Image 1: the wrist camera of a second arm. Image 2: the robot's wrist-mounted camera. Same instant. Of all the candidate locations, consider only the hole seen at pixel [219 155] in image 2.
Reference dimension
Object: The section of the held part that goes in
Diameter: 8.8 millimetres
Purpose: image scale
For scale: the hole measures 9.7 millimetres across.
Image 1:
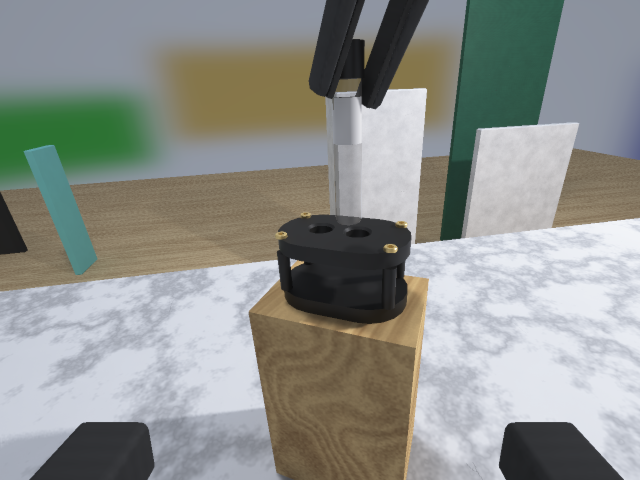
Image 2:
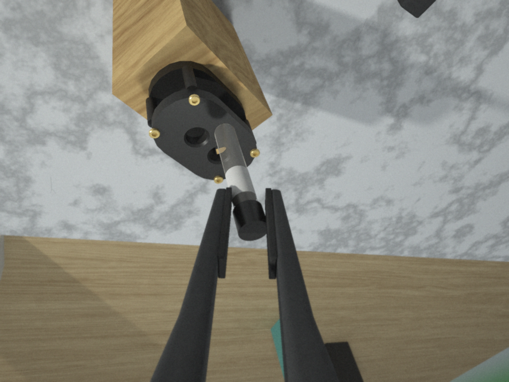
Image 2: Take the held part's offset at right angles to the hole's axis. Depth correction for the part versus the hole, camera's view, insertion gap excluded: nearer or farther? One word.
farther
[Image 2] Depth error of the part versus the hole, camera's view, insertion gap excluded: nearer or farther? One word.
nearer
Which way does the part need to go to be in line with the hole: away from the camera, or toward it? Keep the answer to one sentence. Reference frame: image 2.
It needs to go away from the camera.
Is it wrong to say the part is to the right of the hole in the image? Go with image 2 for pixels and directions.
No
